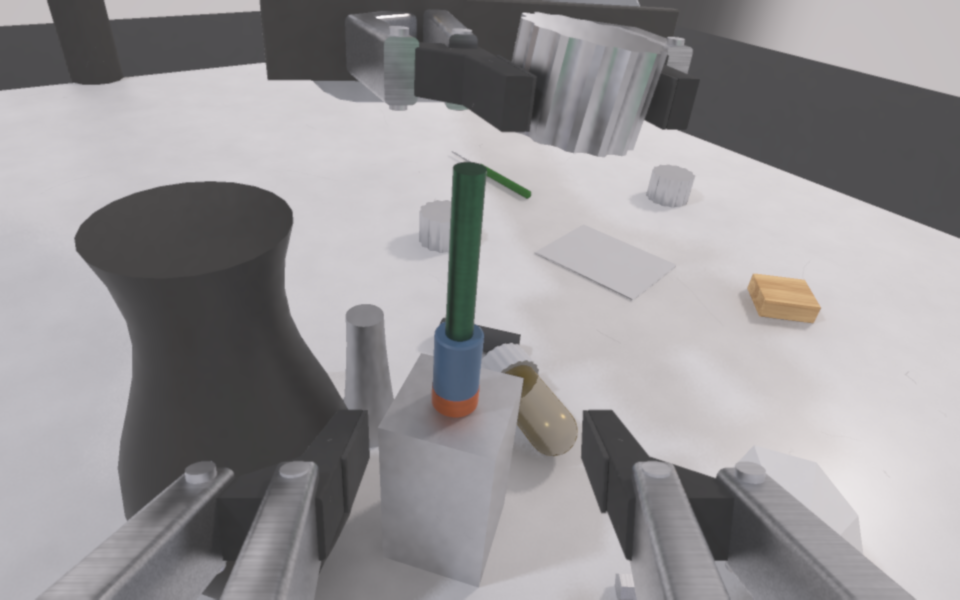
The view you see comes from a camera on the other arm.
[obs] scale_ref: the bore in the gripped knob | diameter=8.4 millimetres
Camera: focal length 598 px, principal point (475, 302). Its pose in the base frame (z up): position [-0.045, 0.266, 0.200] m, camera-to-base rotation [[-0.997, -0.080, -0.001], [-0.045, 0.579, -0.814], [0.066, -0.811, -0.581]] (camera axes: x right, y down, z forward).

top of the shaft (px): (469, 168)
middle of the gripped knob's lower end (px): (566, 129)
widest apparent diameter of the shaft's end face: 34 px
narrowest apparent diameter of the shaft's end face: 14 px
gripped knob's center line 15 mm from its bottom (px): (585, 64)
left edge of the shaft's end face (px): (452, 166)
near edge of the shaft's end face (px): (467, 175)
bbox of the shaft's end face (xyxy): [452, 161, 486, 175]
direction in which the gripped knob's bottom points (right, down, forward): [-0.19, 0.82, 0.54]
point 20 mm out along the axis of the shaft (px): (475, 81)
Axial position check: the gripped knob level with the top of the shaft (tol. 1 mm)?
no
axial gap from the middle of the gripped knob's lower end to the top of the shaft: 8.7 mm
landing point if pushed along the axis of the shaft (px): (560, 164)
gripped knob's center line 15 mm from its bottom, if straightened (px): (576, 63)
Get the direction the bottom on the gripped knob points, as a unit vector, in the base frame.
[0.13, 0.04, -0.99]
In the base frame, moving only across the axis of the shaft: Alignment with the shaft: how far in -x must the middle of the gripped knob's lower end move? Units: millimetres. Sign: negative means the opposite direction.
-22.0
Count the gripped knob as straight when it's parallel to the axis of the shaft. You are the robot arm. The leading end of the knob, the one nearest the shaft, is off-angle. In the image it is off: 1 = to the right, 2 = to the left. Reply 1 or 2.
2
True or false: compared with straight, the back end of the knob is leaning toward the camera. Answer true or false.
false
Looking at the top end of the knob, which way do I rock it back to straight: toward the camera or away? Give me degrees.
Toward the camera, 3°
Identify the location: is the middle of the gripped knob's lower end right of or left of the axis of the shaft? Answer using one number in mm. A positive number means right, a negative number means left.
21.6
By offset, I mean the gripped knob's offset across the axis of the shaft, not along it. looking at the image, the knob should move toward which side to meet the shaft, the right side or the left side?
the left side
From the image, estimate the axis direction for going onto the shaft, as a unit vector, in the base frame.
[0.00, 0.00, -1.00]
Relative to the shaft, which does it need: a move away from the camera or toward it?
toward
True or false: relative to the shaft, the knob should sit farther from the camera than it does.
False
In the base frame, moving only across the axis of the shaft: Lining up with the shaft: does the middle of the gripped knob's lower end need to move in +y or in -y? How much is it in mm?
6.7 mm +y
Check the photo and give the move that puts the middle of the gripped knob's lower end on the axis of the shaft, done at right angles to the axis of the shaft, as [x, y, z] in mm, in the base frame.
[22.0, 6.7, 0.0]
